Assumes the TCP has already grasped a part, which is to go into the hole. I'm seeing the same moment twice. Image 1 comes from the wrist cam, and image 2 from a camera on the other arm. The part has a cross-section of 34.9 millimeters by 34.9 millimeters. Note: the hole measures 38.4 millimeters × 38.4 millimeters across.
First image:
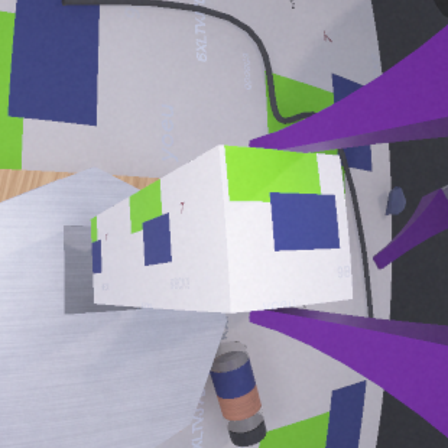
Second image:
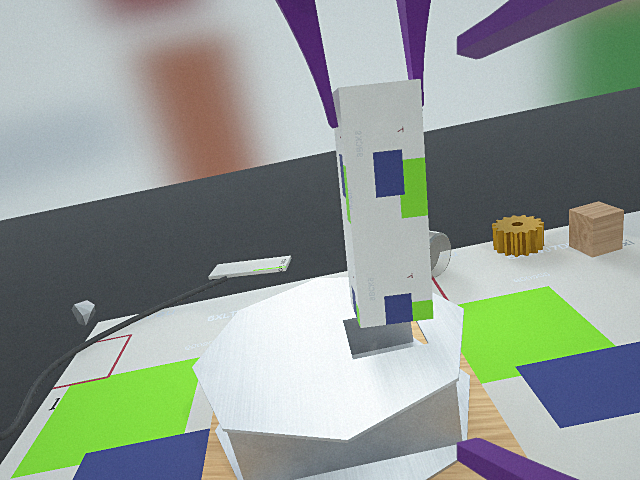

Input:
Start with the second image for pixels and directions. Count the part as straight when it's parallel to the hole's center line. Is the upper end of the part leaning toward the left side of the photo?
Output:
No
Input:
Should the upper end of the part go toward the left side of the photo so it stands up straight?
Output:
Yes
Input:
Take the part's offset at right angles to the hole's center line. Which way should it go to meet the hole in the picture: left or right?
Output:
Left
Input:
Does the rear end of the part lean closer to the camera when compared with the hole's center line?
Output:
No
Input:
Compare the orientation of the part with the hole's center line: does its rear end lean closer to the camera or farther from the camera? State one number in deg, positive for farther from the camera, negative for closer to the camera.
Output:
+9
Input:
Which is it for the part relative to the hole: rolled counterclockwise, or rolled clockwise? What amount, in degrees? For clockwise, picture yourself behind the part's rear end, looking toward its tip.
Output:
0°
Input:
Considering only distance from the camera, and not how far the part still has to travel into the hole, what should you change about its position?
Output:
Move it farther from the camera
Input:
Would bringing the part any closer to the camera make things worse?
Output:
Yes
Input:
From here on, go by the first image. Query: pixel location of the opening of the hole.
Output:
[104, 269]
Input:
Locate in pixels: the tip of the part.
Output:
[132, 260]
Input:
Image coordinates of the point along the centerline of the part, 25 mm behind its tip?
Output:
[154, 255]
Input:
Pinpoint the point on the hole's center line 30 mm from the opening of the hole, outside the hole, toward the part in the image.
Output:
[137, 272]
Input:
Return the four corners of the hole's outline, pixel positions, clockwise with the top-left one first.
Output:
[63, 225], [142, 226], [142, 309], [64, 314]
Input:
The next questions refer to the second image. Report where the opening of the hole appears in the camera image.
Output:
[382, 331]
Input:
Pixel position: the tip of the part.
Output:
[389, 310]
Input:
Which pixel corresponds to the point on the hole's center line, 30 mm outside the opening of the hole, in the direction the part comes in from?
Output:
[374, 281]
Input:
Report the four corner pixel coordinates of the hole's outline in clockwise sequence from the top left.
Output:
[342, 320], [408, 306], [428, 343], [352, 359]
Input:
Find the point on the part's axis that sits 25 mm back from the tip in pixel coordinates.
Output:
[385, 263]
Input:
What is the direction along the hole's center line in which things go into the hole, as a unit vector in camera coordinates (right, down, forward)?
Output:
[0.19, 0.90, 0.38]
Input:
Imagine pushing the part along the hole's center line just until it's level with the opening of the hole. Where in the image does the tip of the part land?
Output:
[393, 335]
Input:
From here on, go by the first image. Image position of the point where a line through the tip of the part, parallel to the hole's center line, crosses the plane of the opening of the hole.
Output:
[116, 259]
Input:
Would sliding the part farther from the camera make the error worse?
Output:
Yes
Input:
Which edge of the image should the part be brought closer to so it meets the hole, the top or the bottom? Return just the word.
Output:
bottom
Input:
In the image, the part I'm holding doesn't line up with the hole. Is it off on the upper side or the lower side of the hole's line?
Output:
upper
